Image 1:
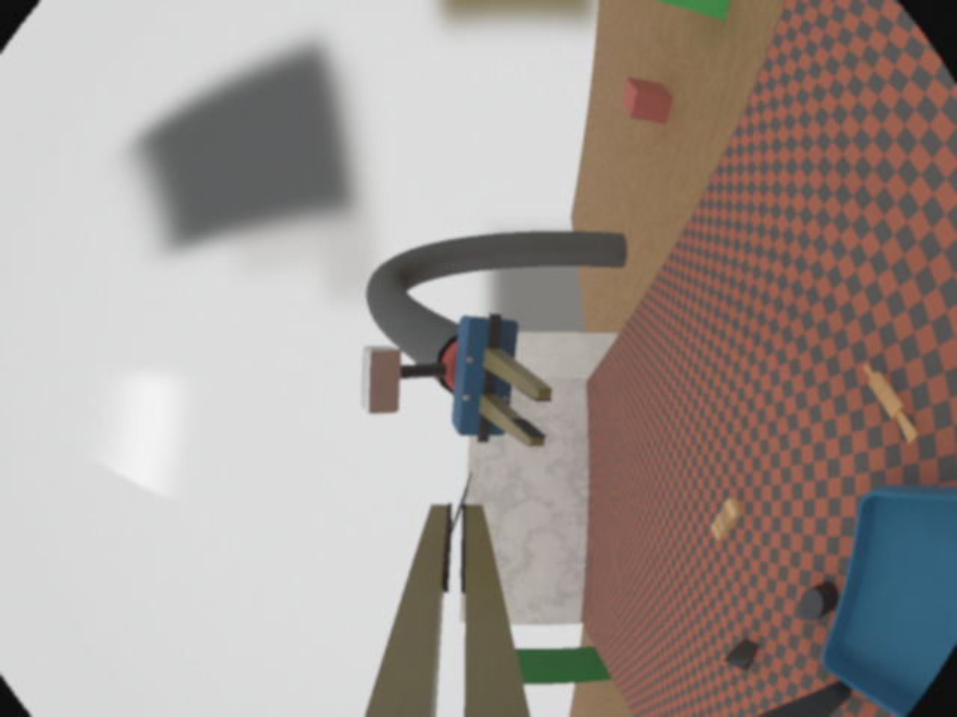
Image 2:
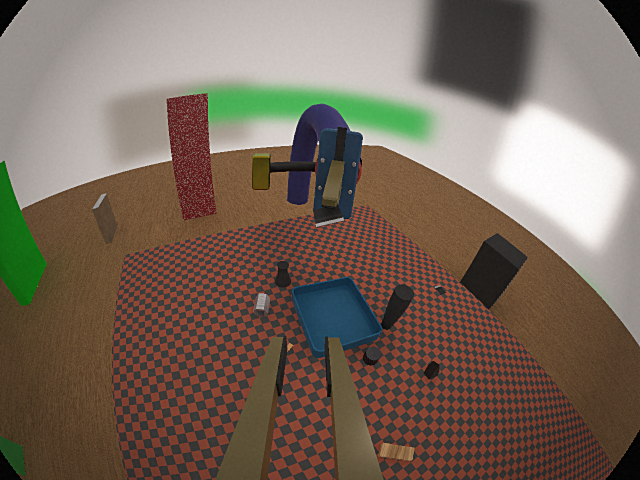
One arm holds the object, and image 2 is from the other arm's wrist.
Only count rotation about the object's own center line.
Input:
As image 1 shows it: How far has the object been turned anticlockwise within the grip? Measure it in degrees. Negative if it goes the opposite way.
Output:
-18
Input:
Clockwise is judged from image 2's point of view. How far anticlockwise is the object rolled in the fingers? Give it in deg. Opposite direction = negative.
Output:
18
